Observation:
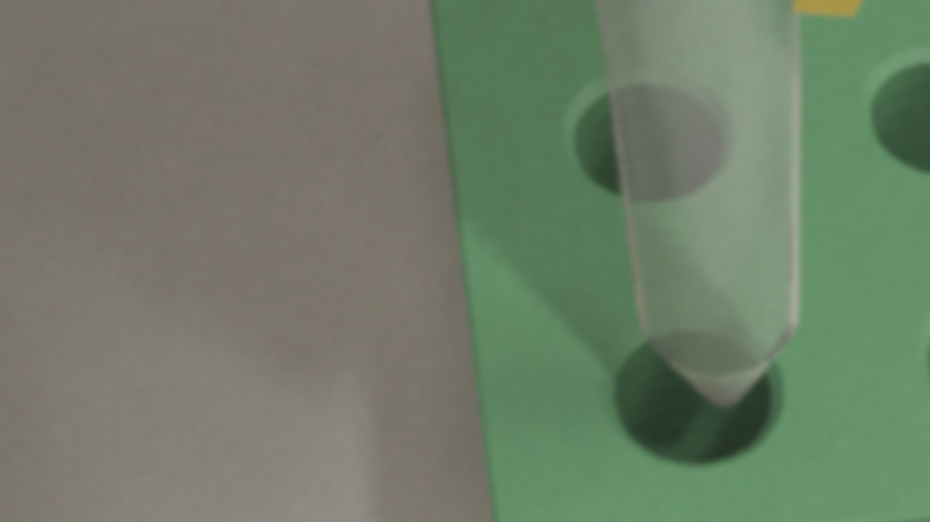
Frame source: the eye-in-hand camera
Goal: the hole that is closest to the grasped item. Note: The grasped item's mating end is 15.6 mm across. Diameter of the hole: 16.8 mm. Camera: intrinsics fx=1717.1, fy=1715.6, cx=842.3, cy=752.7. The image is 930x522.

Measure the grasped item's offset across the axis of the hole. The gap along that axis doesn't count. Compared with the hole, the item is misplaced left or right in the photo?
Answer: Right

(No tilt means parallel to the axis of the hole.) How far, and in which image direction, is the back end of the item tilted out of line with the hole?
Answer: 3° to the left

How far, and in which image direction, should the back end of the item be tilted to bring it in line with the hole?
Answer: 3° to the right
